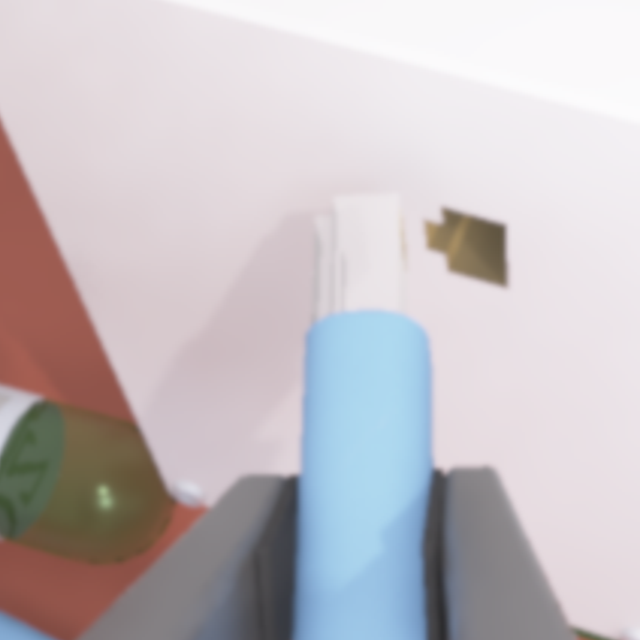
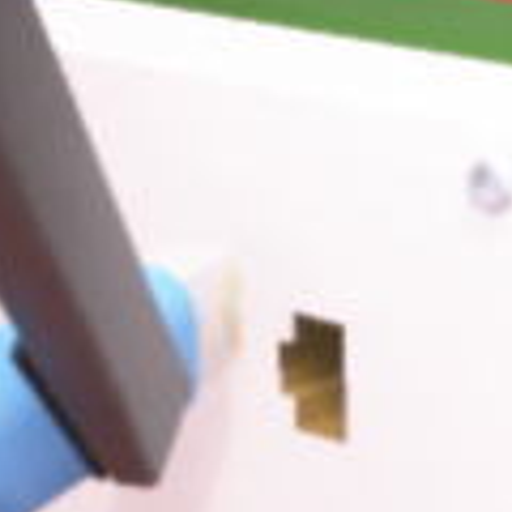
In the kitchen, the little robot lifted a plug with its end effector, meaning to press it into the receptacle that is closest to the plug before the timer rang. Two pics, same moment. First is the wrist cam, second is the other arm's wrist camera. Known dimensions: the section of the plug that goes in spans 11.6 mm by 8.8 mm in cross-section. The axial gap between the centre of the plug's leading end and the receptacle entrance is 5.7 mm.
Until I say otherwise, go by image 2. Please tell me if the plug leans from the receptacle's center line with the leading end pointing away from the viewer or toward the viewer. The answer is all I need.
away

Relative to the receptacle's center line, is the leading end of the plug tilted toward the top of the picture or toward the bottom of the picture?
up

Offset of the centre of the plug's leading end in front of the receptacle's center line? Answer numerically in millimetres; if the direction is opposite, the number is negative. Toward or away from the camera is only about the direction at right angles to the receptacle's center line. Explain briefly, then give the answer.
Image 2: leading end at (211, 300), receptacle at (320, 377)
Image 1: leading end at (371, 227), receptacle at (475, 248)
Let g be the gap along the axis, d the offset away from image 2's camera, and s the offset downward in image 2
s ≈ -10.3 mm
In image 2 it looks 7.9 mm out along the axis: 0.74 g + 0.67 d + 0.01 s = 7.9
In image 1 it looks -10.7 mm across the axis (right is positive): -0.79 d + 0.61 s = -10.7
Solving: g = 5.8 mm, d = 5.6 mm
Answer: -5.6
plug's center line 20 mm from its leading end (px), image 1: (369, 394)
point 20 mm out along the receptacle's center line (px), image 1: (407, 401)
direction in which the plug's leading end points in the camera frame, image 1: [-0.03, -0.85, 0.52]
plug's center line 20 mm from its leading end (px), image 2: (120, 356)
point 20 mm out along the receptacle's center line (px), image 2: (169, 425)
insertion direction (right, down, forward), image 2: [0.76, -0.29, 0.58]
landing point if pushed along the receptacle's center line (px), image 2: (254, 288)
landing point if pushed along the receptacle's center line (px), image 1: (392, 185)
